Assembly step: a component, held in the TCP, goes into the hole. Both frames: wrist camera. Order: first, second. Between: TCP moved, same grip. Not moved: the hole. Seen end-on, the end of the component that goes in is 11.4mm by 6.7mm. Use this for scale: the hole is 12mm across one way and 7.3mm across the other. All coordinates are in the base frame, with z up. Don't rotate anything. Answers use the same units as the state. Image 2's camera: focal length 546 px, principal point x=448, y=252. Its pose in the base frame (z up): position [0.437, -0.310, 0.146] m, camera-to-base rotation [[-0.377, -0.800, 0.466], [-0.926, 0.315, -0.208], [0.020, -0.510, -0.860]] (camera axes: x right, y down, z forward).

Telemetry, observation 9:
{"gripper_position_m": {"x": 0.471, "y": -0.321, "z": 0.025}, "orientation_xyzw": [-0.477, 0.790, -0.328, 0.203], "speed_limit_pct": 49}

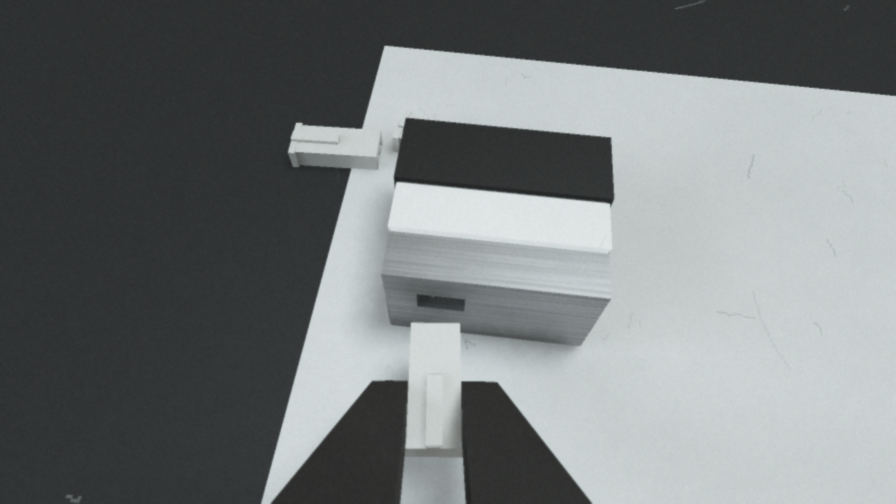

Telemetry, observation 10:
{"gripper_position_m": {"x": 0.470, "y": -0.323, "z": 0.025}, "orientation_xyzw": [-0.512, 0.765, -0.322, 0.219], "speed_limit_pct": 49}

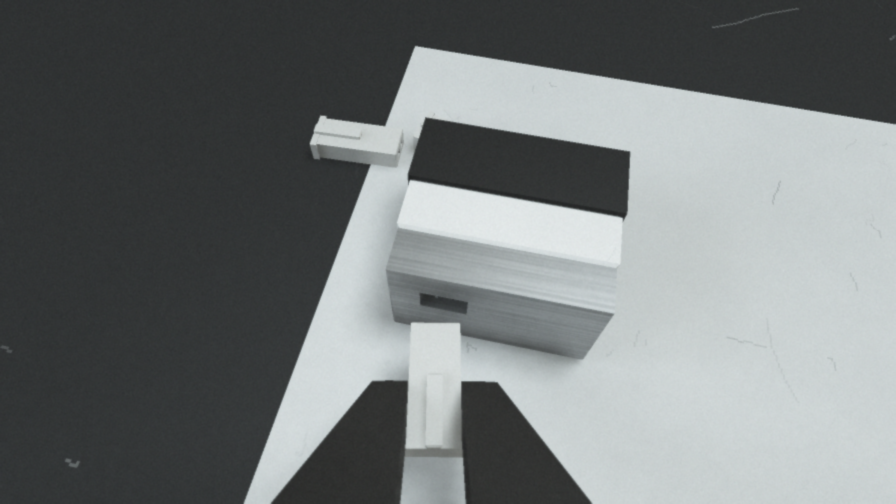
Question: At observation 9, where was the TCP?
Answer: {"x": 0.471, "y": -0.321, "z": 0.025}
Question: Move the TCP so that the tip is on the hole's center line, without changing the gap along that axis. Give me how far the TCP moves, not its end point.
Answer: {"x": 0.000, "y": 0.000, "z": -0.002}
